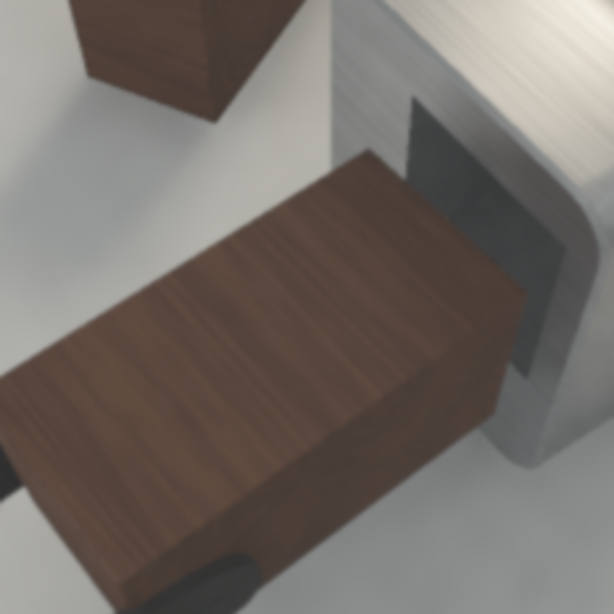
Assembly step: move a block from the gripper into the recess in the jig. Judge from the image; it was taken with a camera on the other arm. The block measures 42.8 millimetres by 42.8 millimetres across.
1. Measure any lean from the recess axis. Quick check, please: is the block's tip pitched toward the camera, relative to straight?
No

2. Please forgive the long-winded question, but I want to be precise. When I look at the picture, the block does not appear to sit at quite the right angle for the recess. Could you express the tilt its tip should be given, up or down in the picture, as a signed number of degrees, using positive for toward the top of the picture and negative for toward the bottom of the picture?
-4°

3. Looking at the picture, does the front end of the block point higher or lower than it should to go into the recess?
higher

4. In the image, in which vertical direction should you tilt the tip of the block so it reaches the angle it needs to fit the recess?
Down

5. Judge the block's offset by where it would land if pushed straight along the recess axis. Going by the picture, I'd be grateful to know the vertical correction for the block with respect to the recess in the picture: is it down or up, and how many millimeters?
Up, 4 mm

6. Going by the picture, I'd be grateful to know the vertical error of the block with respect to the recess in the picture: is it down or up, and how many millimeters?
Down, 4 mm

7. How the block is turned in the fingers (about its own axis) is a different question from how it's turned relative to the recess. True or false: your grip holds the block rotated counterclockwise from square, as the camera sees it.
False

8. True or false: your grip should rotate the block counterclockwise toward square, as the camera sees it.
True

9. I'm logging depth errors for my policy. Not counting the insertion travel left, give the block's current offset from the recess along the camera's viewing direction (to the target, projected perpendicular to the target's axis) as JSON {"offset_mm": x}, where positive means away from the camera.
{"offset_mm": 5}
